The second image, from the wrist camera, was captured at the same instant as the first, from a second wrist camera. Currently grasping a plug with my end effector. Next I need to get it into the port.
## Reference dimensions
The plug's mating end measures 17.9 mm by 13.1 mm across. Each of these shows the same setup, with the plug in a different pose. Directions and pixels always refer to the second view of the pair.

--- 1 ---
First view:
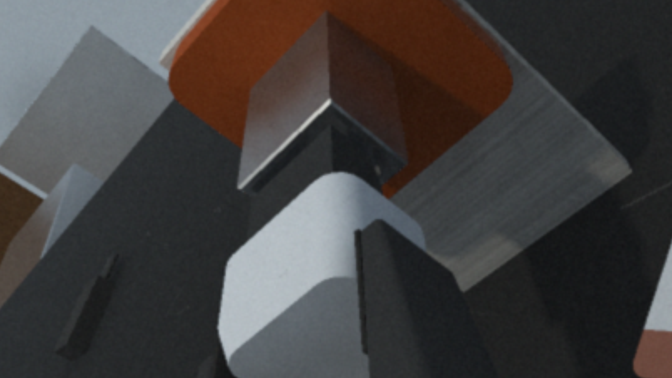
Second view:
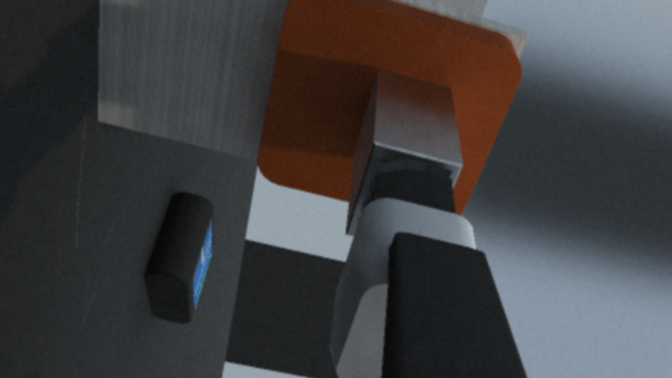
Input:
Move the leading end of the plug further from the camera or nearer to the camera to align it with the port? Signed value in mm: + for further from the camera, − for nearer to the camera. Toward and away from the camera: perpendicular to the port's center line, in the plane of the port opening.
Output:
0.0

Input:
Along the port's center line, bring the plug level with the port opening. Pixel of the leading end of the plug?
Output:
[401, 202]

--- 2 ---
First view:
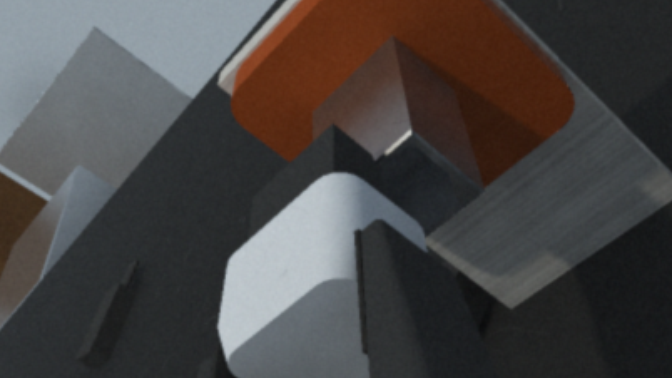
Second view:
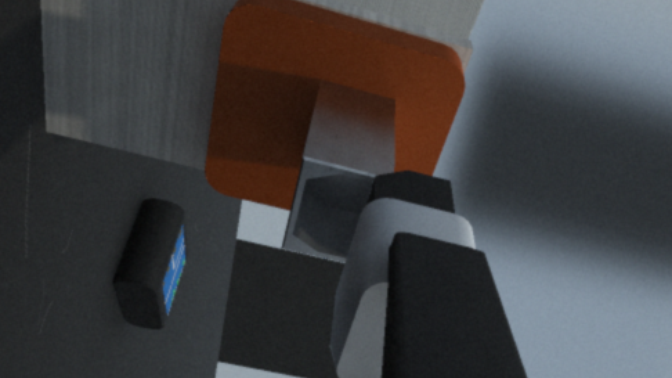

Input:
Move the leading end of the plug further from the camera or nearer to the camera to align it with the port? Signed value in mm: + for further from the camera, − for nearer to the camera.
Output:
2.4

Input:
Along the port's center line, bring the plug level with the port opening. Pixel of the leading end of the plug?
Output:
[400, 210]

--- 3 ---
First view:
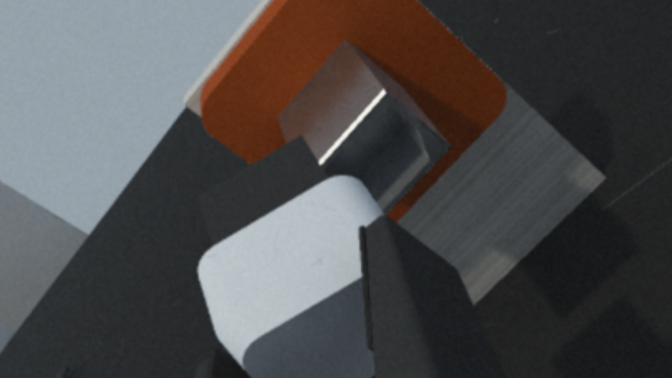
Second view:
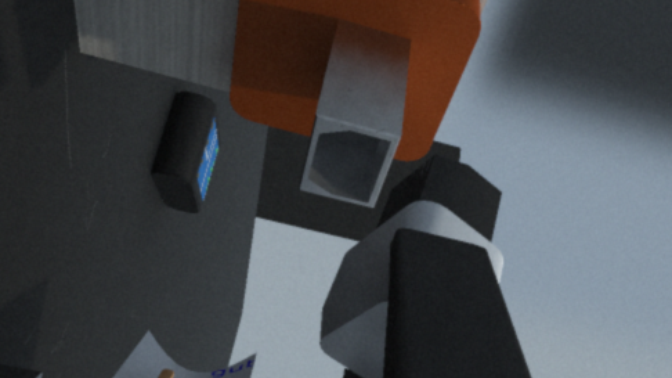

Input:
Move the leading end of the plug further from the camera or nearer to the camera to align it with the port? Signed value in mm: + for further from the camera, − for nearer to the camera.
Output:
8.3

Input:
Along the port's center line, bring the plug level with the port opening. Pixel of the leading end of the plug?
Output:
[442, 145]

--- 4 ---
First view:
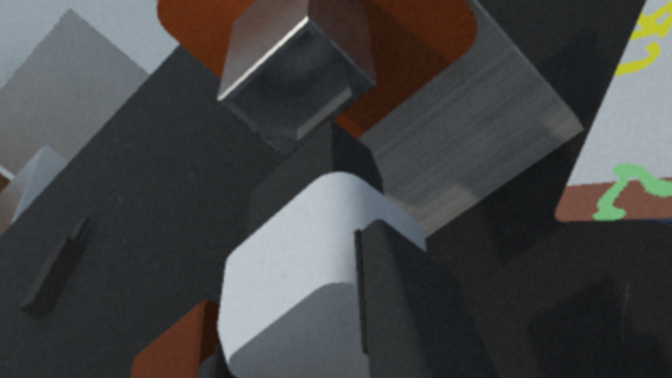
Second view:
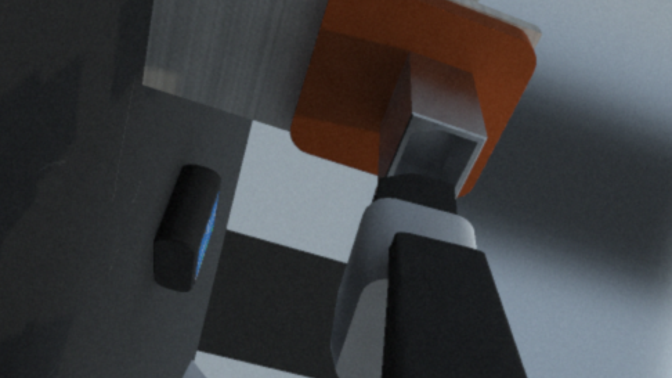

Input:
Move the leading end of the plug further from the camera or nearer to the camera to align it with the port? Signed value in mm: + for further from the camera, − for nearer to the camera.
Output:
2.3

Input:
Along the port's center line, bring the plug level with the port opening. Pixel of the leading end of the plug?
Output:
[403, 160]

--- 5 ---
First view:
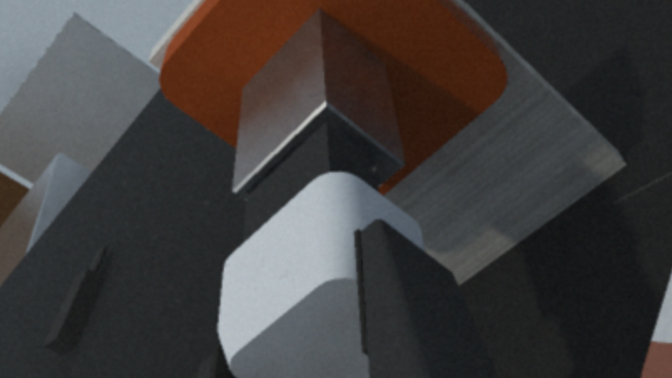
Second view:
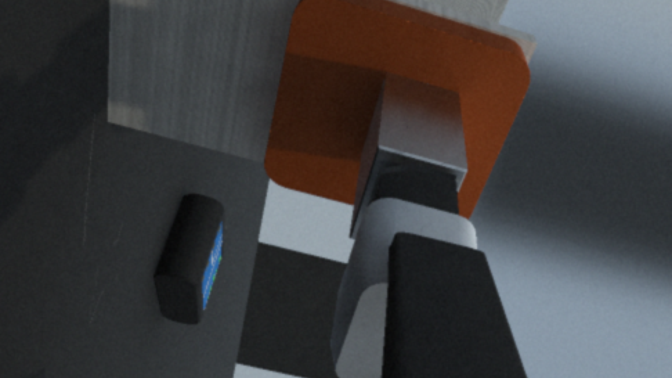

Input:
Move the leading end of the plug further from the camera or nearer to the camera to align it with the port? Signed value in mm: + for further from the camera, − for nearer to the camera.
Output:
0.0

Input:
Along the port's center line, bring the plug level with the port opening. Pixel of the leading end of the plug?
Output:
[406, 206]
